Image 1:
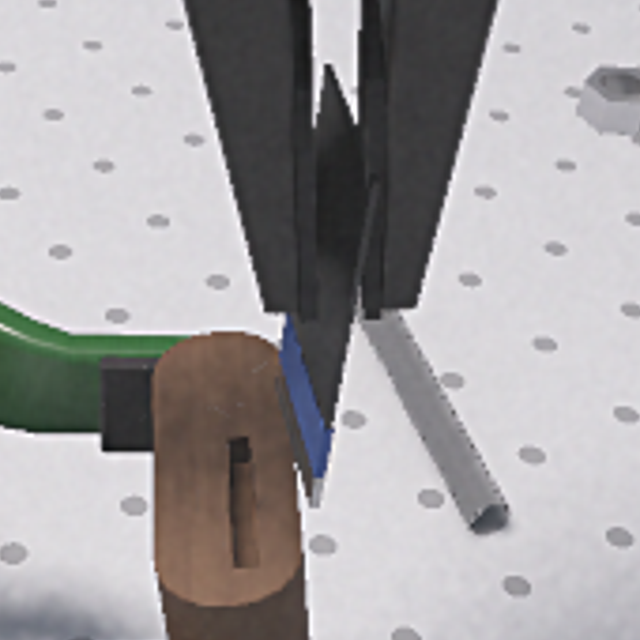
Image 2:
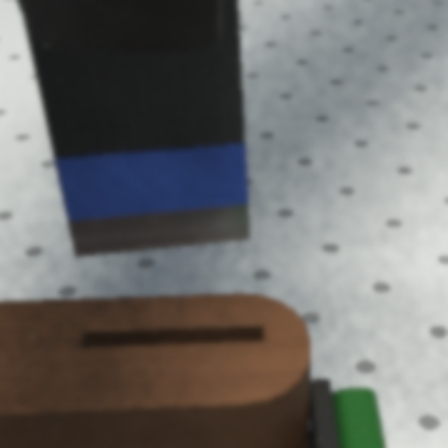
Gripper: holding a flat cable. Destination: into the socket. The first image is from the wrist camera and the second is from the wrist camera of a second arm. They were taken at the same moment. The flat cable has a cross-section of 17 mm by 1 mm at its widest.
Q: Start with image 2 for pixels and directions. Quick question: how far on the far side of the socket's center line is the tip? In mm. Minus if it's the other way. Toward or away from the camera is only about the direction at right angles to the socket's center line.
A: 5.8

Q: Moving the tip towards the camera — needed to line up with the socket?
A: Yes

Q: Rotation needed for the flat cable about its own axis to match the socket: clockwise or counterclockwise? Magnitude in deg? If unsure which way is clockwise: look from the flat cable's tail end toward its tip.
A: Clockwise, 8°

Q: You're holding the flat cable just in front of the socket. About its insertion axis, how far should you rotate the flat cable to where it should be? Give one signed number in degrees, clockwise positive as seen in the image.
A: +8°

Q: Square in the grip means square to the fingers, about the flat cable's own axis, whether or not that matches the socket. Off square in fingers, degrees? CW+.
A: -11°

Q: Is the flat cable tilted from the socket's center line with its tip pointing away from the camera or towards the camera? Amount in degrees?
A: Towards, 10°
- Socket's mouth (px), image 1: (241, 498)
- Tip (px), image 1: (296, 444)
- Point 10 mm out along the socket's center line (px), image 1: (233, 425)
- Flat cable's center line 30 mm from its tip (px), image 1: (340, 181)
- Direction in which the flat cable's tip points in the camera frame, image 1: [-0.07, 0.67, 0.74]
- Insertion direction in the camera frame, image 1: [0.10, 0.66, 0.74]
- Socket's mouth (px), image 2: (173, 334)
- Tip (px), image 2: (164, 246)
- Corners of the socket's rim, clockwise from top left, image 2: (81, 329), (263, 323), (264, 339), (79, 346)
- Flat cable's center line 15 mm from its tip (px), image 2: (144, 94)
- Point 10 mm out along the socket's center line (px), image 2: (160, 260)
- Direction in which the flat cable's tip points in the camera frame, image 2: [-0.02, 0.72, 0.69]
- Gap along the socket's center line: 6.5 mm
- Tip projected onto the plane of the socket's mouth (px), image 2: (171, 293)
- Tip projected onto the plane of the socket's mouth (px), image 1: (299, 491)
